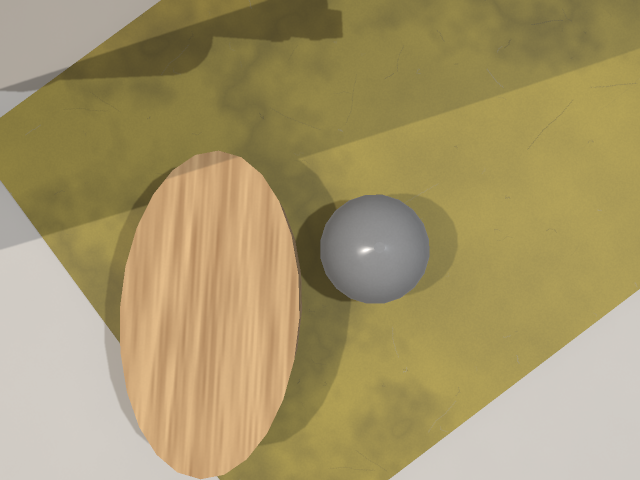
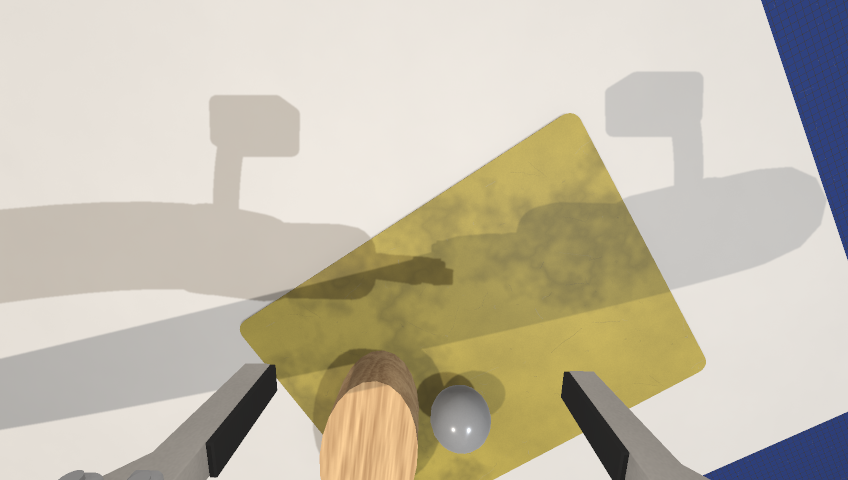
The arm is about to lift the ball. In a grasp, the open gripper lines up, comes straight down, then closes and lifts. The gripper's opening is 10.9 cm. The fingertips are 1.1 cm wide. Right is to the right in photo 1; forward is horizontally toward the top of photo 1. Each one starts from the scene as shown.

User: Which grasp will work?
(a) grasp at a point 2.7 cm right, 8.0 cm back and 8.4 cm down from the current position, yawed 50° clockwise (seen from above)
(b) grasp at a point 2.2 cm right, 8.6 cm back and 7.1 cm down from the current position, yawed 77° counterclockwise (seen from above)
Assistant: (a)

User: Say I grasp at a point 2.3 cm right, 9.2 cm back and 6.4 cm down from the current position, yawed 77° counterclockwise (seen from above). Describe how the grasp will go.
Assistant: The fingers miss it, and close on air.

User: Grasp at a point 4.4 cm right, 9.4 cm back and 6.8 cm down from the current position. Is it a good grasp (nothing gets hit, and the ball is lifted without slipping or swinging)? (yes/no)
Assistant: no

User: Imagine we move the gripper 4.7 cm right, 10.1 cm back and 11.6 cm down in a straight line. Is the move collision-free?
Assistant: No

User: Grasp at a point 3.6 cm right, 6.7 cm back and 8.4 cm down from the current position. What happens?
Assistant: A finger hits the oval block on the way in.
